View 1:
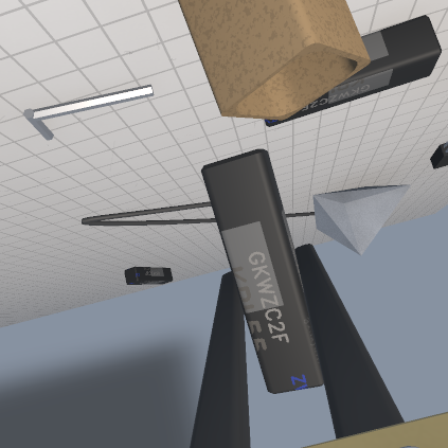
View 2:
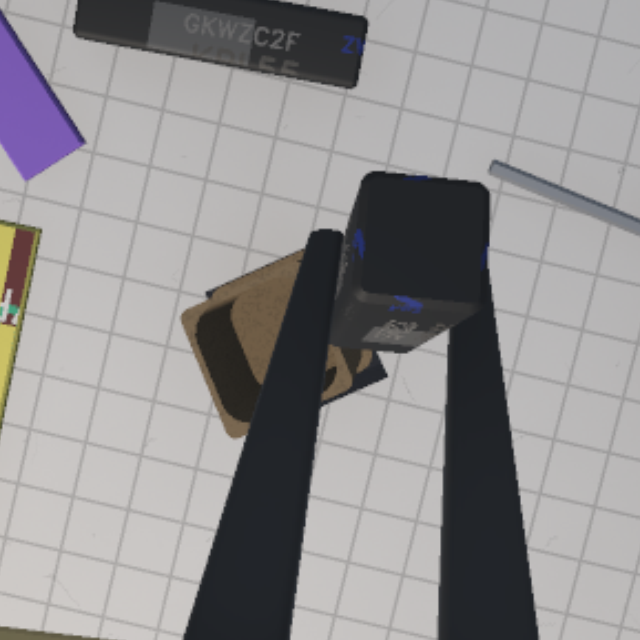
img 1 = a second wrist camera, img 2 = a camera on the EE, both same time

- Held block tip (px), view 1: (234, 156)
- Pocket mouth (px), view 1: (296, 88)
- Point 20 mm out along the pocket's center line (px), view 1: (332, 178)
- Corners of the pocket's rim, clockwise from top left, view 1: (225, 113), (311, 46), (366, 63), (285, 117)
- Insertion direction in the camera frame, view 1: [-0.35, -0.93, 0.08]
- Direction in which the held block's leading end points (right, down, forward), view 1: [-0.28, -0.95, -0.16]
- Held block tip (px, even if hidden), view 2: (372, 306)
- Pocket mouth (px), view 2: (265, 349)
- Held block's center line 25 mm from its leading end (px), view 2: (389, 284)
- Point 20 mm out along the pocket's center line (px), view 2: (245, 367)
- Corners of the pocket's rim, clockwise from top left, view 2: (186, 316), (297, 267), (346, 382), (233, 432)
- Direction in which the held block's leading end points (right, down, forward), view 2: [-0.07, 0.30, 0.95]
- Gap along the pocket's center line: 5.1 mm
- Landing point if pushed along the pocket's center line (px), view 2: (373, 303)
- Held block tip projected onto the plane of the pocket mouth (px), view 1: (227, 136)

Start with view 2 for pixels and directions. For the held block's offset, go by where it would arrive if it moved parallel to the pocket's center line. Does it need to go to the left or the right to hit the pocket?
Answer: left

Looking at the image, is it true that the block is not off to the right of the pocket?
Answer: No

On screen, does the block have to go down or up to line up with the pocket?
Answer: Down

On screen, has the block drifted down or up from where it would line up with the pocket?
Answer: Up

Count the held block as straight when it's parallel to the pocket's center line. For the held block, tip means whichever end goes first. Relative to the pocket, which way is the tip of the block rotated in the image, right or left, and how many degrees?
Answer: Left, 8 degrees

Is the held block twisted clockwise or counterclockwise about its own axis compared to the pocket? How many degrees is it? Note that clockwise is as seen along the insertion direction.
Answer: Clockwise, 29°

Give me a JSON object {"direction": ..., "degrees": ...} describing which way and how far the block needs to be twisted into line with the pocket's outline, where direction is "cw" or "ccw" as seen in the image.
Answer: {"direction": "ccw", "degrees": 29}

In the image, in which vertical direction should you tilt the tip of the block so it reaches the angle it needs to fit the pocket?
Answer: Up

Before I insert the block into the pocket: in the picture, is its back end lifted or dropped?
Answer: Lifted
